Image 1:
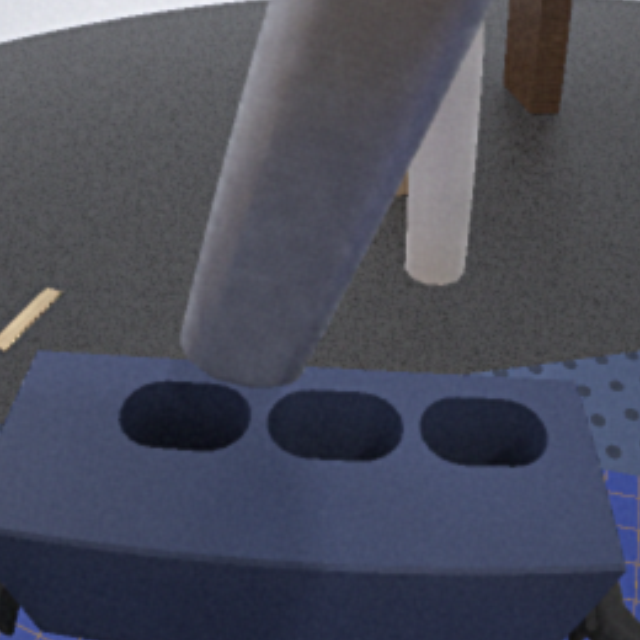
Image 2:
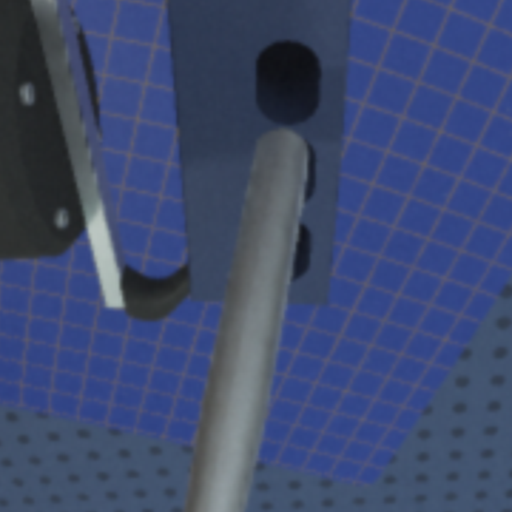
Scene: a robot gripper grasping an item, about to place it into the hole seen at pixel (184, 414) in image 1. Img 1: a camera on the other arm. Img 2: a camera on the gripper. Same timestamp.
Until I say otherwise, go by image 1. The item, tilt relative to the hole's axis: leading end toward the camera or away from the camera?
away
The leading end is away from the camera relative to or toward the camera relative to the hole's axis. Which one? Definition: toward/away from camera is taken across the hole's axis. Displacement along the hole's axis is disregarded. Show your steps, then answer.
Image 1: leading end at (237, 365), hole at (184, 414)
Image 2: leading end at (285, 145), hole at (287, 83)
Let g be the gap along the axis, d the offset away from image 1's camera, and s the offset to the right in image 1
s ≈ 8.1 mm
In image 1 it looks 5.0 mm out along the axis: 0.66 g + 0.75 d - 0.05 s = 5.0
In image 2 it looks -1.1 mm across the axis (right is positive): 0.98 d + 0.19 s = -1.1
Solving: g = 11.2 mm, d = -2.7 mm
So: toward
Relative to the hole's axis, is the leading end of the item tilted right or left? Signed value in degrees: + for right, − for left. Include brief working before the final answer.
Leading end at (237, 365)
30 mm back along its center line: (303, 190)
If it were straight, that would be at (225, 156)
The difference has a component of 70.5 px right
At about 10.1 px/mm, that's 70.5 / 10.1 = 7.0 mm
Its rear end leans asin(7.0 / 30) = 13° that way, so its leading end points left
So: -13
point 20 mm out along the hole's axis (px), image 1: (167, 308)
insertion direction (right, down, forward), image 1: [-0.01, 0.73, 0.69]
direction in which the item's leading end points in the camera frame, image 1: [-0.28, 0.59, 0.76]
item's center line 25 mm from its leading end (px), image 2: (266, 244)
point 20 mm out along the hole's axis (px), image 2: (290, 129)
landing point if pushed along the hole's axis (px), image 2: (284, 119)
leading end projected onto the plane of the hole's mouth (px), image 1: (241, 421)
